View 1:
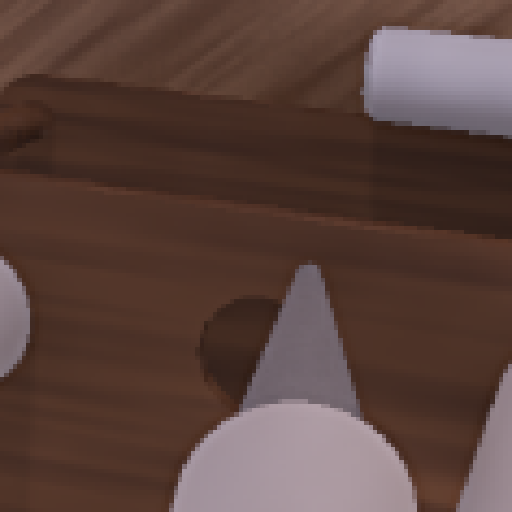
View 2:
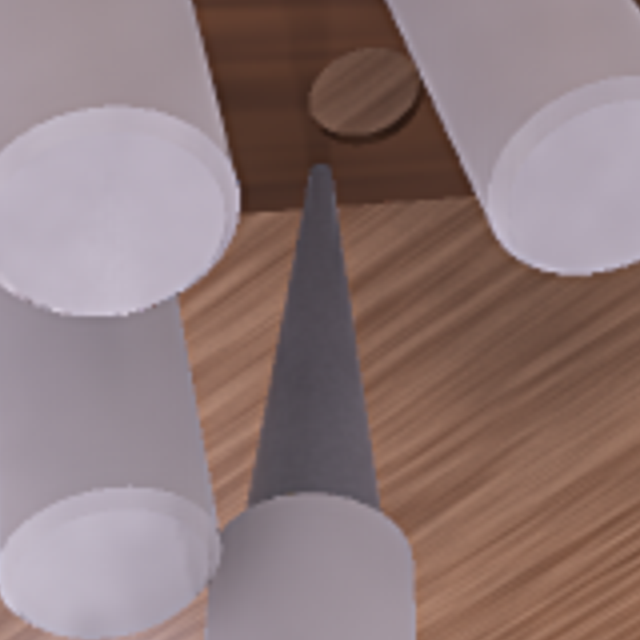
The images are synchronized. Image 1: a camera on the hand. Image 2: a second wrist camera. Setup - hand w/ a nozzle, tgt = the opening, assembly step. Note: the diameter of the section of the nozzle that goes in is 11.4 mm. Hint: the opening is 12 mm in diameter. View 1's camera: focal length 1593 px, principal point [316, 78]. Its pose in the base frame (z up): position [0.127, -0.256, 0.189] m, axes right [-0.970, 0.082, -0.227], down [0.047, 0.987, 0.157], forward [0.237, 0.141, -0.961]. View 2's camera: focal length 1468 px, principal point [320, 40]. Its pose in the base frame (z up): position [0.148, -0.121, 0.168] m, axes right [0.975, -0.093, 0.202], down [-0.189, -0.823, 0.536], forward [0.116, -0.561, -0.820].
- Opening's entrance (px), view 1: [258, 358]
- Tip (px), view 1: [308, 275]
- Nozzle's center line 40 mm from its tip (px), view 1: [298, 456]
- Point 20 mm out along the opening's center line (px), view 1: [195, 437]
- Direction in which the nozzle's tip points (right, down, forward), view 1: [0.01, -0.19, 0.98]
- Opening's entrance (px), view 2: [366, 97]
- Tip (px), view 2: [320, 172]
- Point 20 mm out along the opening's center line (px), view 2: [417, 223]
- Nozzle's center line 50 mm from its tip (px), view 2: [311, 574]
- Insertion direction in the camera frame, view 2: [-0.20, -0.54, 0.82]
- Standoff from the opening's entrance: 0.4 mm
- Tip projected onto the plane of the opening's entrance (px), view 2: [320, 170]
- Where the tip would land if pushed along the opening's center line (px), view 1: [309, 274]
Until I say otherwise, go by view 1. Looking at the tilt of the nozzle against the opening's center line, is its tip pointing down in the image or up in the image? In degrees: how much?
Up, 1°
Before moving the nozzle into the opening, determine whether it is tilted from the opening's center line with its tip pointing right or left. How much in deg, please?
Left, 12°
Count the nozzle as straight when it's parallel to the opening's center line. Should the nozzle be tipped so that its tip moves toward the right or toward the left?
Its tip should move toward the right.
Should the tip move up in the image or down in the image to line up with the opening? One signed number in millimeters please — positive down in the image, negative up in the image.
8.5
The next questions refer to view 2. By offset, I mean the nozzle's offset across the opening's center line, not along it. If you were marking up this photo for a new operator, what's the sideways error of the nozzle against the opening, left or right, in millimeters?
Left, 7.1 mm
